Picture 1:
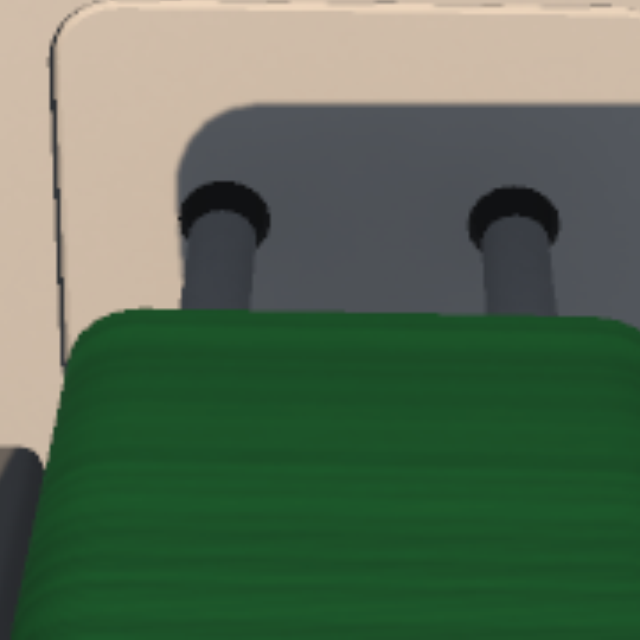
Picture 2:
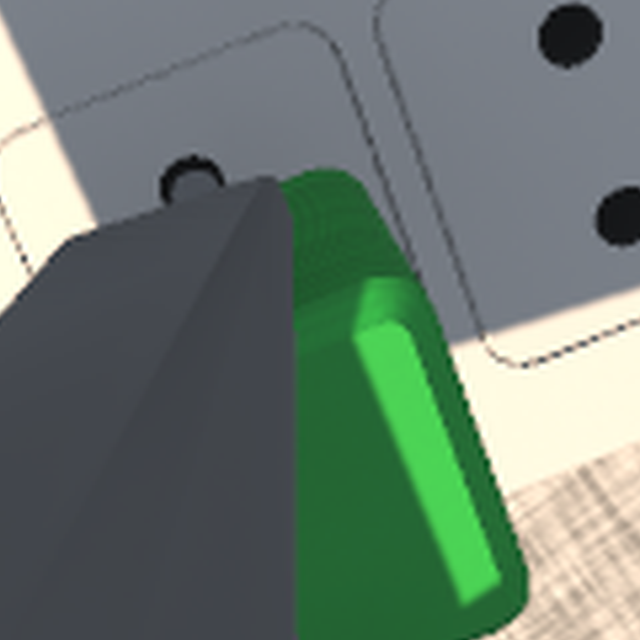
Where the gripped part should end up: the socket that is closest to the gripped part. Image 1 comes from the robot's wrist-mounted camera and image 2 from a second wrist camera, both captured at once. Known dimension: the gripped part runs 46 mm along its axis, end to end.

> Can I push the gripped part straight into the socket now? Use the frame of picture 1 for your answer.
Yes. It's lined up and straight, so push it straight in.
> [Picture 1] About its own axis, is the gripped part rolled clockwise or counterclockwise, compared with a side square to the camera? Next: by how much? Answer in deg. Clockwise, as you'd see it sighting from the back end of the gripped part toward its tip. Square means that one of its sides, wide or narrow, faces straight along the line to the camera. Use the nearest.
0°
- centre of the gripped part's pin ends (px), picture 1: (368, 235)
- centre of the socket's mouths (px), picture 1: (368, 222)
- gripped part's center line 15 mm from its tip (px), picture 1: (366, 422)
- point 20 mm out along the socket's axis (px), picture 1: (365, 477)
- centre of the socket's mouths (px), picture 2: (228, 276)
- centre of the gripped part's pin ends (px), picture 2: (231, 281)
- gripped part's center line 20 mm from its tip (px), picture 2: (267, 375)
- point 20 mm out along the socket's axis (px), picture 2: (264, 369)
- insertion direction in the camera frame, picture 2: [-0.16, -0.41, 0.90]
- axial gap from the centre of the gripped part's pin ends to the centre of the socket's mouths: 1 mm
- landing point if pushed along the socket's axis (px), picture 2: (229, 276)
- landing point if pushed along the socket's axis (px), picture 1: (369, 223)
